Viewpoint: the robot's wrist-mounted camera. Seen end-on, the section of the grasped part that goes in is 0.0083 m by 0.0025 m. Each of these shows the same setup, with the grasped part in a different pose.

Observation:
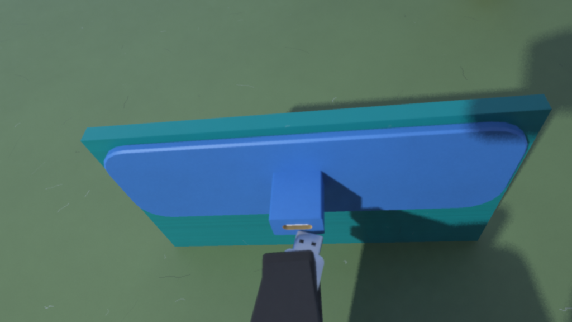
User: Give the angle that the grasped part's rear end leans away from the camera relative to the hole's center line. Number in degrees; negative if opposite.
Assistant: 2.0
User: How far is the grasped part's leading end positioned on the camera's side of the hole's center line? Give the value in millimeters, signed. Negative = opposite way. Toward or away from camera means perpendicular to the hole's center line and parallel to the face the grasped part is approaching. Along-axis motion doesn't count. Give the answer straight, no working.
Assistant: -3

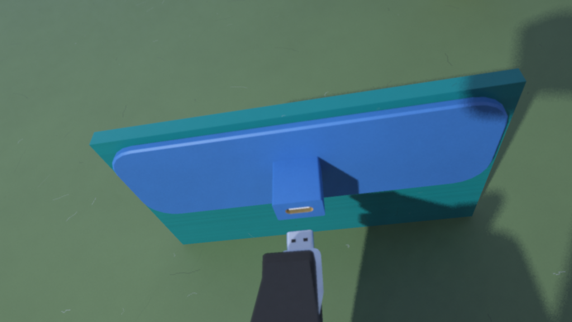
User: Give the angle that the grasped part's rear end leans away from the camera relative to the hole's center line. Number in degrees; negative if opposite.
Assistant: -0.1
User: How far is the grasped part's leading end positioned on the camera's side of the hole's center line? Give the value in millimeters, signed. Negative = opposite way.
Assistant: 0

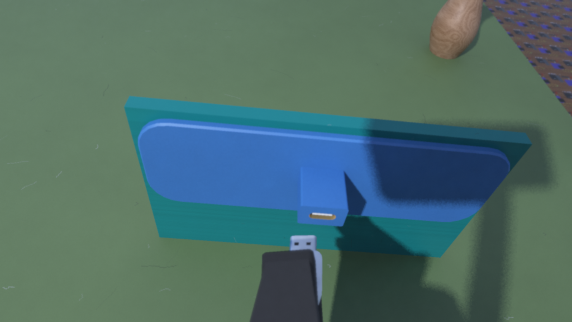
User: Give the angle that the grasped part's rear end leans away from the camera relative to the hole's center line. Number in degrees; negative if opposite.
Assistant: -5.0
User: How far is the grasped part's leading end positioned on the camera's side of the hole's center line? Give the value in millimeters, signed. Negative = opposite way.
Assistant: 3

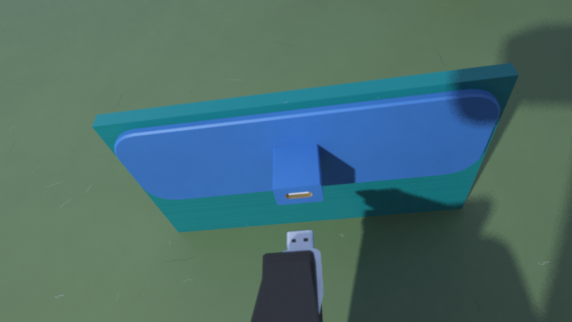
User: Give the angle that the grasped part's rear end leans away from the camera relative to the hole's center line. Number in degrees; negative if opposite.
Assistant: 0.0
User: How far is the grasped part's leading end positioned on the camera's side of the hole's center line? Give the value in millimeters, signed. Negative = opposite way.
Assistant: 0

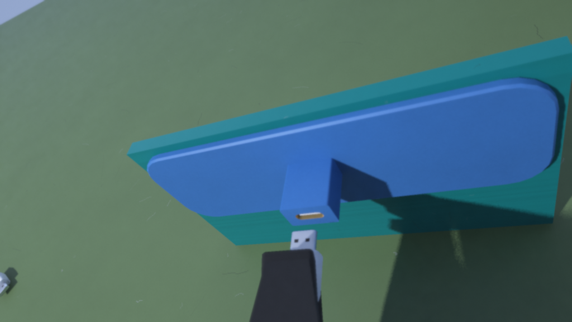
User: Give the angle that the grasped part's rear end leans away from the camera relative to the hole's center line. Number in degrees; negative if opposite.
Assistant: 2.8
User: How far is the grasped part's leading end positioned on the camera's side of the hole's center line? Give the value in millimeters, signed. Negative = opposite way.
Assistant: -4

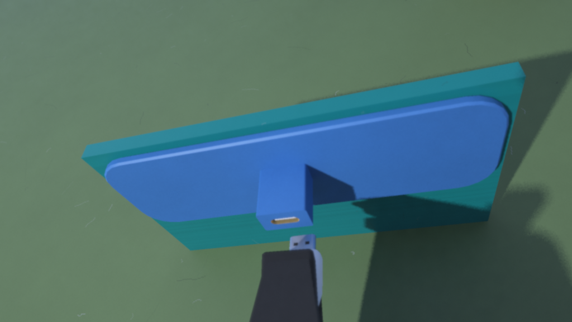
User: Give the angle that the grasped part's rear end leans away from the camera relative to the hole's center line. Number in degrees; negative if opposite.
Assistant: -10.1
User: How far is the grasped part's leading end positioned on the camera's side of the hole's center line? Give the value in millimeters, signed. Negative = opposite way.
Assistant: -4

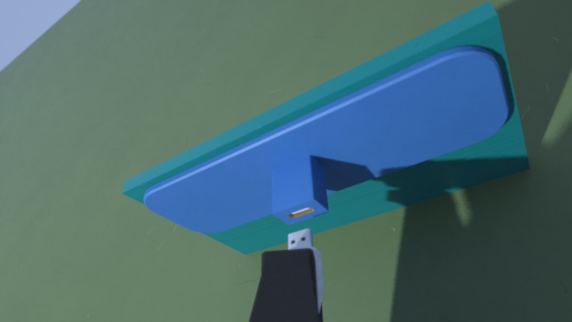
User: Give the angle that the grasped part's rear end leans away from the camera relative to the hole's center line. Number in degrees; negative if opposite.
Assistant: -1.9
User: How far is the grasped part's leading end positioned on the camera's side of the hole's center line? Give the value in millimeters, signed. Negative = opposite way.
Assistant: 1

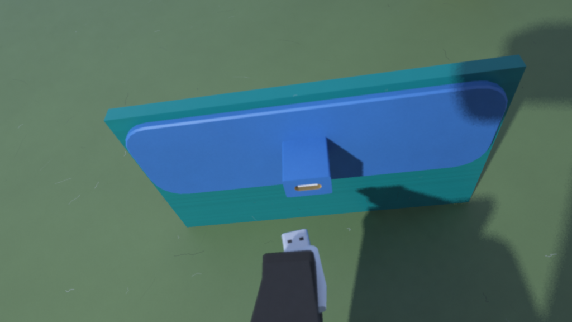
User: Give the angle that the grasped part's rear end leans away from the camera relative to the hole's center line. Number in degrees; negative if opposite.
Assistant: -2.3
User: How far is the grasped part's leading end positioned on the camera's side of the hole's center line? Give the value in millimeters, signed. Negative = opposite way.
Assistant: -1
